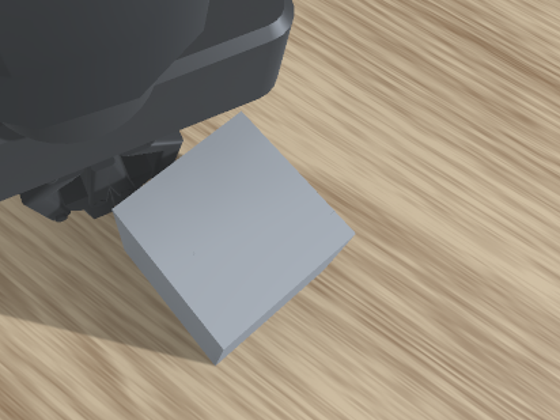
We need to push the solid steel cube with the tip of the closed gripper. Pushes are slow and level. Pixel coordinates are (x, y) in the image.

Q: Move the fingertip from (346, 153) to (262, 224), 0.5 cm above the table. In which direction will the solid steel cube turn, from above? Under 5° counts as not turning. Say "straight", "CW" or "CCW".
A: straight
